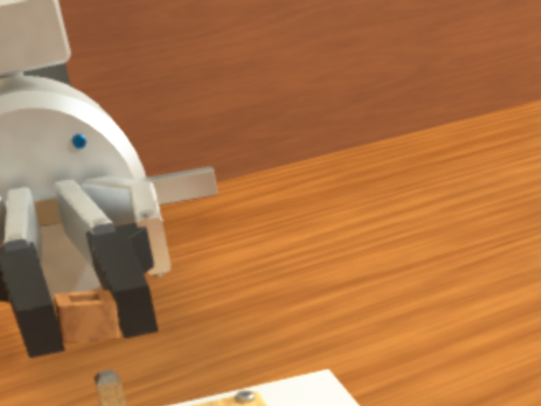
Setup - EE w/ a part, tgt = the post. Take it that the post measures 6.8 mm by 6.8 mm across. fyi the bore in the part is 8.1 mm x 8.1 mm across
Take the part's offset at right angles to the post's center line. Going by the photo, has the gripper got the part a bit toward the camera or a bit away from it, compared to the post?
A bit away from the camera, 7 mm.
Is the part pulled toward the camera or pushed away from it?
pushed
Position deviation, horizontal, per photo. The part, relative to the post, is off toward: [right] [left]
Left
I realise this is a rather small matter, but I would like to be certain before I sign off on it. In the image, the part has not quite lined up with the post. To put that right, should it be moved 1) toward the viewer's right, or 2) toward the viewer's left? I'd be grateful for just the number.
1
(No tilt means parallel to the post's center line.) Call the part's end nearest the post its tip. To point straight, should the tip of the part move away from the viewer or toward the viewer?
away
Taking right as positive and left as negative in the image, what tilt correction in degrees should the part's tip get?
7°
